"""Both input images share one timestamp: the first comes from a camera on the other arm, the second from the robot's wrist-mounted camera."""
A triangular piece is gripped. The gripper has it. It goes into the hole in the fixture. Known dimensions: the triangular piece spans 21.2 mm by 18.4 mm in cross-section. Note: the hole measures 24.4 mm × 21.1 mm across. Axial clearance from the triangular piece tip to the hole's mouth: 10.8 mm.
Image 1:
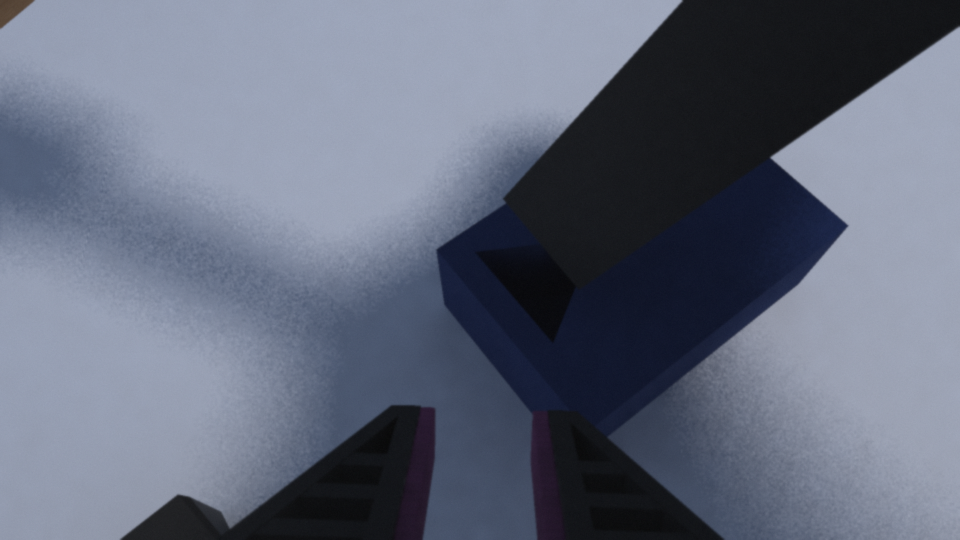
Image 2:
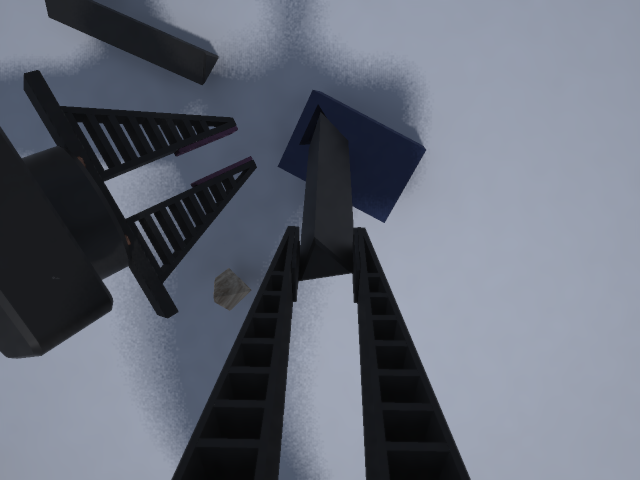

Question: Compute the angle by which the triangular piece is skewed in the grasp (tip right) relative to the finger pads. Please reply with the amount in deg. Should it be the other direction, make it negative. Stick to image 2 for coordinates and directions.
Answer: 0
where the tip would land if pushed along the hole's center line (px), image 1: (554, 256)
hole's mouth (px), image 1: (540, 276)
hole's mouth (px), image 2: (319, 130)

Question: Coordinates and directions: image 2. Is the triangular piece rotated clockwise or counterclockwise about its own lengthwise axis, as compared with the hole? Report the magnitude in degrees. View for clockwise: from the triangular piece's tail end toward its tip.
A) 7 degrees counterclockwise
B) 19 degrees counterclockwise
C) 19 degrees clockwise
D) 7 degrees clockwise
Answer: A

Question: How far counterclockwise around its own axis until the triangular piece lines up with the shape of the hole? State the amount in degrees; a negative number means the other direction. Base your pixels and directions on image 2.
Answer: -7
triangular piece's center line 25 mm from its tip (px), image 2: (325, 156)
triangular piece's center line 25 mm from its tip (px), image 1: (634, 163)
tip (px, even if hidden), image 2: (326, 133)
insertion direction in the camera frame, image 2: [0.15, -0.29, 0.95]
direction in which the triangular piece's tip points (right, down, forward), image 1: [-0.37, 0.37, 0.85]
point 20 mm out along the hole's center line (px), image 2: (313, 132)
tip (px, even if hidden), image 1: (559, 229)

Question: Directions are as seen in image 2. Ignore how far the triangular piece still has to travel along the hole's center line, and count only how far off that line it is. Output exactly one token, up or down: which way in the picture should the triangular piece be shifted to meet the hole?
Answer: up

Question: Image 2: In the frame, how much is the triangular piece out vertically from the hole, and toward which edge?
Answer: 0.7 mm, toward the bottom edge

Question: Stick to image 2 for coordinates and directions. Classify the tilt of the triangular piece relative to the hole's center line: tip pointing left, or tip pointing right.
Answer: left
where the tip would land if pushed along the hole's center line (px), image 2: (328, 132)

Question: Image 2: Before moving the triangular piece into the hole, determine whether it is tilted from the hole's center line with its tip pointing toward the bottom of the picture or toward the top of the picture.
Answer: up

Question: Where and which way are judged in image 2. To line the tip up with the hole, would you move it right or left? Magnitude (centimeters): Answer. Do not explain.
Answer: left, 0.51 cm

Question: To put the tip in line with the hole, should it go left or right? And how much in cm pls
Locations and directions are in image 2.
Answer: left, 0.51 cm

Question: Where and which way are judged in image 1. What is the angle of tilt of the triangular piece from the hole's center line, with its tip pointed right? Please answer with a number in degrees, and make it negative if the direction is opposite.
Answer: -23

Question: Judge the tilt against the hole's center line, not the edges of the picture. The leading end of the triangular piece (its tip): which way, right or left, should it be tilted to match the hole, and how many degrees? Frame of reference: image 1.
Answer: Right, 23°
